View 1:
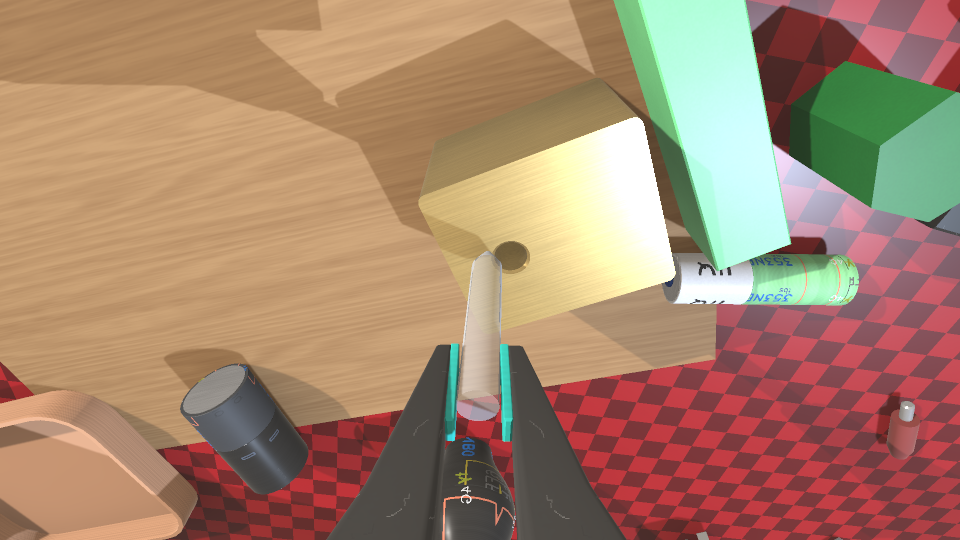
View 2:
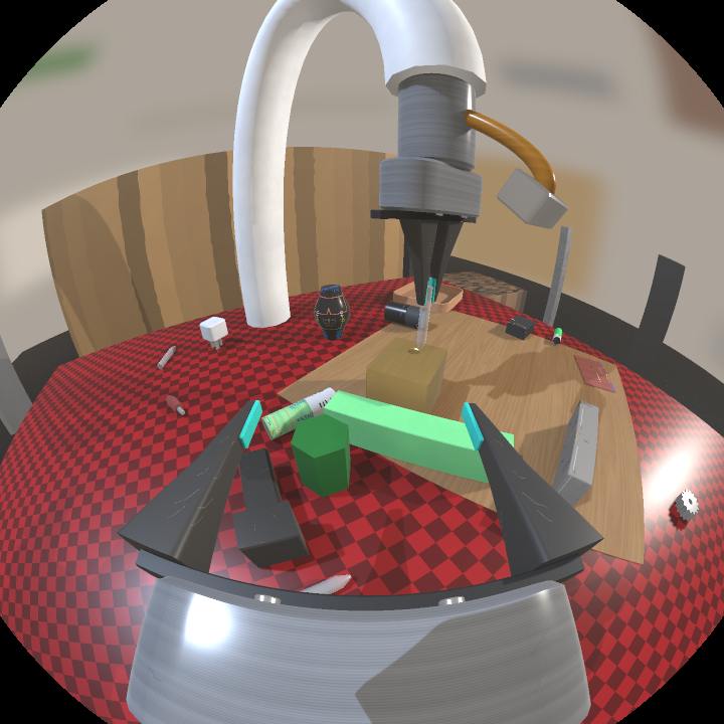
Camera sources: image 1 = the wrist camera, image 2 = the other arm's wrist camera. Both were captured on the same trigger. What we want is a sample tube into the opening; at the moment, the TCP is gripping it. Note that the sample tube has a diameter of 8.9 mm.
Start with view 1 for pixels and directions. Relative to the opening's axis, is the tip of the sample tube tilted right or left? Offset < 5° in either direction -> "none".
none
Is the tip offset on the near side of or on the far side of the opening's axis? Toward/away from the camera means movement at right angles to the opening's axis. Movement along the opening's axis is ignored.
Near side
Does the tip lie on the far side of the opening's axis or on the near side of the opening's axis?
Near side
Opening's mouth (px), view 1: (510, 257)
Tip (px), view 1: (487, 254)
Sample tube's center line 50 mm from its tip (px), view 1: (479, 369)
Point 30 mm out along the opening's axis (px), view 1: (516, 318)
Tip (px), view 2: (420, 349)
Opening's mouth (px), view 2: (413, 351)
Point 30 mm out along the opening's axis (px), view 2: (416, 321)
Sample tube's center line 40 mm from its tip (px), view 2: (425, 308)
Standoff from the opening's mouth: 0 mm
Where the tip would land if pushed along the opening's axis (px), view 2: (419, 349)
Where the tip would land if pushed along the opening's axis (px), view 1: (487, 253)
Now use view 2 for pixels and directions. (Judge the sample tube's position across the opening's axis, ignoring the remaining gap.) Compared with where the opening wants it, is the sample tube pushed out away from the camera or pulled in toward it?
Pushed out
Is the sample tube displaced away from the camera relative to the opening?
Yes
